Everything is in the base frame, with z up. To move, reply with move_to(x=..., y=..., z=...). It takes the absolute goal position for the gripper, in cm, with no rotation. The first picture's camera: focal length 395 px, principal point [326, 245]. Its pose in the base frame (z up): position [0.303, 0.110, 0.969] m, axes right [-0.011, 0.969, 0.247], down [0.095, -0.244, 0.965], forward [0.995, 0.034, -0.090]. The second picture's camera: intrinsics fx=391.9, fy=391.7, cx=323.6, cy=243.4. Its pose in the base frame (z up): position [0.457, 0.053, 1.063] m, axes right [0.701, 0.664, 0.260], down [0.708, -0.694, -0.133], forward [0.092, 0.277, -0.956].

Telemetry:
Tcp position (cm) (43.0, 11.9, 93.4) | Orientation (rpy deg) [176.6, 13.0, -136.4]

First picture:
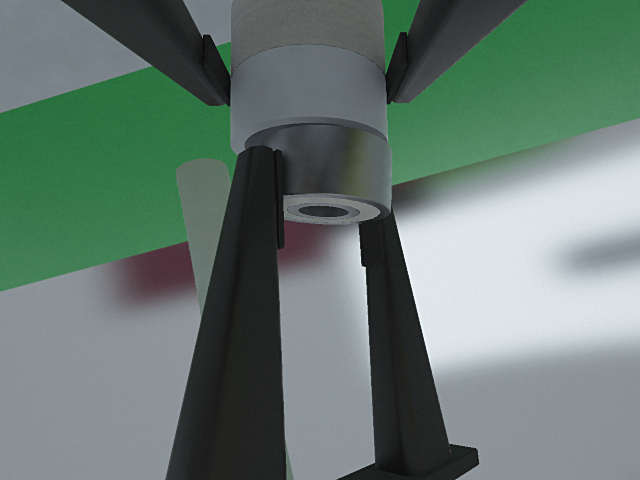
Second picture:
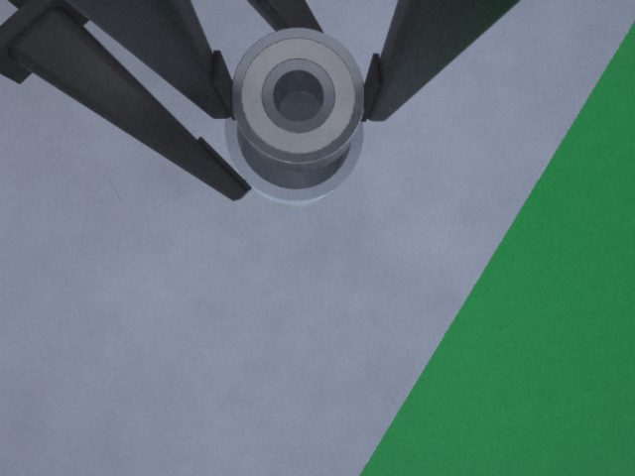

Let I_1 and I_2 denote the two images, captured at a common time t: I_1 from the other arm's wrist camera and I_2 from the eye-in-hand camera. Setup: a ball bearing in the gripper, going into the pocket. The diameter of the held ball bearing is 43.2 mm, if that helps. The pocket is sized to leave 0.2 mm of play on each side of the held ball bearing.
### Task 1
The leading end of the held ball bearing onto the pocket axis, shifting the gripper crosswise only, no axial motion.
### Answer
move_to(x=43.3, y=11.4, z=93.3)
